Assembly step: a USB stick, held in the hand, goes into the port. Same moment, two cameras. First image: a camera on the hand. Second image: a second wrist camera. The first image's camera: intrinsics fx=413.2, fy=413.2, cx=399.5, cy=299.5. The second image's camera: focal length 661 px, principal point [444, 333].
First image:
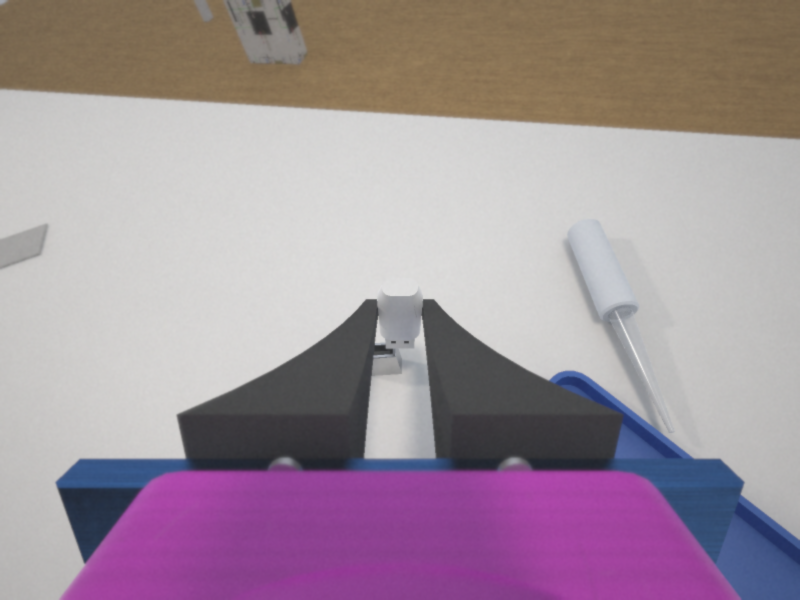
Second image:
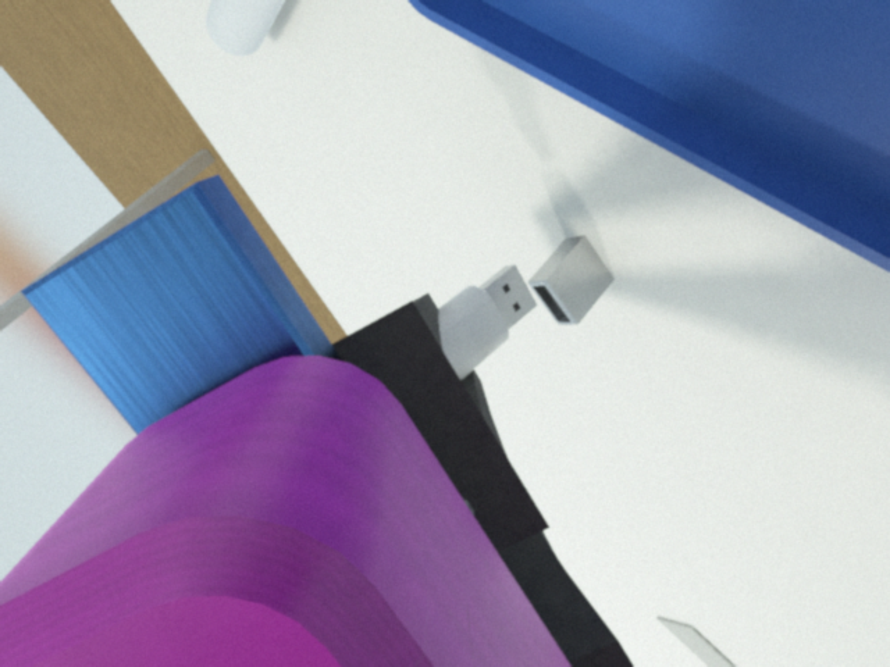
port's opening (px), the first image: [378, 350]
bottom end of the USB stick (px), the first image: [400, 344]
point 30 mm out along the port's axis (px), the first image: [363, 312]
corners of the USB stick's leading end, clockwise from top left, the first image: [385, 339], [414, 339], [414, 348], [385, 348]
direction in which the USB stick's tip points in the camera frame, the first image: [0.00, 0.58, 0.82]
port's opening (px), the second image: [551, 304]
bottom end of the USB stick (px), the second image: [521, 285]
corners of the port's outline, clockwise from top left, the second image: [532, 286], [544, 285], [571, 321], [558, 322]
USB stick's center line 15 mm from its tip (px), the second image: [479, 319]
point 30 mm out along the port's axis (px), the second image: [480, 389]
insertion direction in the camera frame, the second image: [0.62, -0.69, 0.36]
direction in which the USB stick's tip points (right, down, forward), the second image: [0.71, -0.57, 0.40]
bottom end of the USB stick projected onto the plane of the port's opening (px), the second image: [530, 274]
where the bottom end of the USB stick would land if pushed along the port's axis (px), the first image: [401, 348]

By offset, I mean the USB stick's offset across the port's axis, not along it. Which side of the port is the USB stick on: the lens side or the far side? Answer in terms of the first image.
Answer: the lens side

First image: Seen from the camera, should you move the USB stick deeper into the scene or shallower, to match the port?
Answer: Deeper

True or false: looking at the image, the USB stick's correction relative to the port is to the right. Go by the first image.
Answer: False

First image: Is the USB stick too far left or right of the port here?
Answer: right

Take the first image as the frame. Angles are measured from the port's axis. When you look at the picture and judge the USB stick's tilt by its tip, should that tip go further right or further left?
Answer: The tip should go further right.

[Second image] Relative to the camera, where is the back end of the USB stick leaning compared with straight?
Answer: Toward the camera

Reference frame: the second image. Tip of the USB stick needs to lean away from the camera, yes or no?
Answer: No

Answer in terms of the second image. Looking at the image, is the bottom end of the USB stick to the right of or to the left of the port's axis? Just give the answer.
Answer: left
